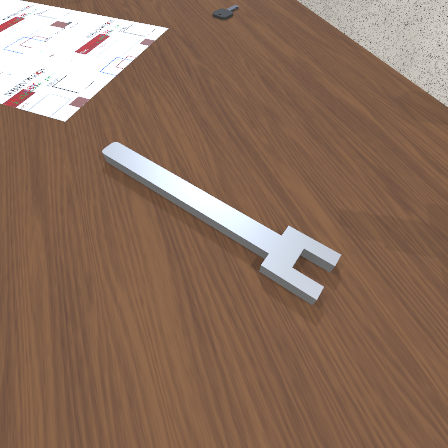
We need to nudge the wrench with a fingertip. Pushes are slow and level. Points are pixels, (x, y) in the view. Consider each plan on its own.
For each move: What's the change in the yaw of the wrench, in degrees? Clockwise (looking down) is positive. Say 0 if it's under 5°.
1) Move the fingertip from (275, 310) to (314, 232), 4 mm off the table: -25
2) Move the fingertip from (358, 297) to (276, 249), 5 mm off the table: 0
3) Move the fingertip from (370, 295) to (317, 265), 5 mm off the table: 0
